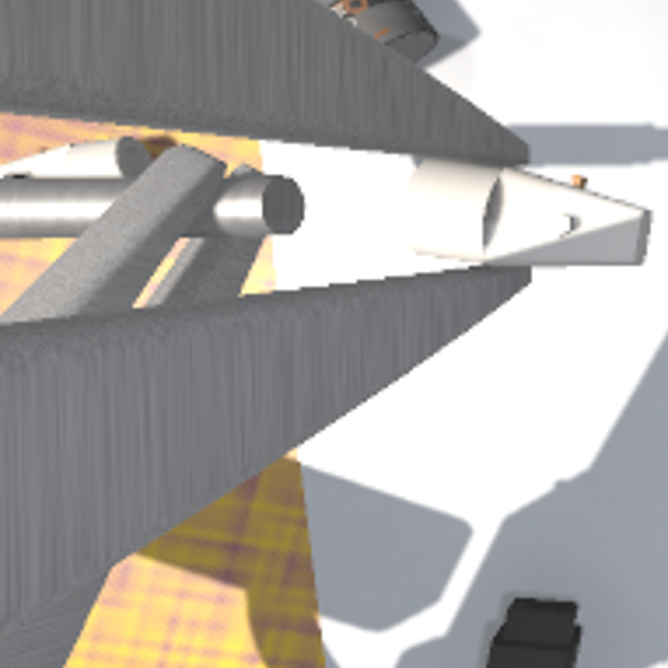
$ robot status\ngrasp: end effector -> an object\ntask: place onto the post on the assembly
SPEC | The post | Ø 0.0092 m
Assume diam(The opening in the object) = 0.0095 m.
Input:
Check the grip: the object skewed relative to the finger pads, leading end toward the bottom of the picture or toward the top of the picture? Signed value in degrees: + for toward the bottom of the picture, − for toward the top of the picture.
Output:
-9

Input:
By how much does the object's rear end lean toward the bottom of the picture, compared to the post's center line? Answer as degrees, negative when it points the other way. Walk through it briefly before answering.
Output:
Leading end at (428, 206)
30 mm back along its center line: (621, 233)
If it were straight, that would be at (623, 204)
The difference has a component of 29.5 px toward the bottom of the picture
At about 6.38 px/mm, that's 29.5 / 6.38 = 4.6 mm
Its rear end leans asin(4.6 / 30) = 9° that way, so its leading end points toward the top of the picture
Answer: 9

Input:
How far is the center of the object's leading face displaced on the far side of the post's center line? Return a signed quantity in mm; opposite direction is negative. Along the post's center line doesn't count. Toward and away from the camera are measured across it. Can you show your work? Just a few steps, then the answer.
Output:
Leading end at (428, 206), post at (284, 206)
Gap along the axis ≈ 19.6 mm
Pushed straight on, it lands at (300, 207)
Its miss has a component of 16.5 px further from the camera
Scale that way ≈ 4.7 px/mm
Offset = 16.5 / 4.7 = 3.5 mm
Answer: 3.5

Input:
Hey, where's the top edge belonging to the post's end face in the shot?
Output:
(283, 175)

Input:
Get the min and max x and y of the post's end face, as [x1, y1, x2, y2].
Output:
[261, 175, 305, 236]

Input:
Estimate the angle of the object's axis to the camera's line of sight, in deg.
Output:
61°
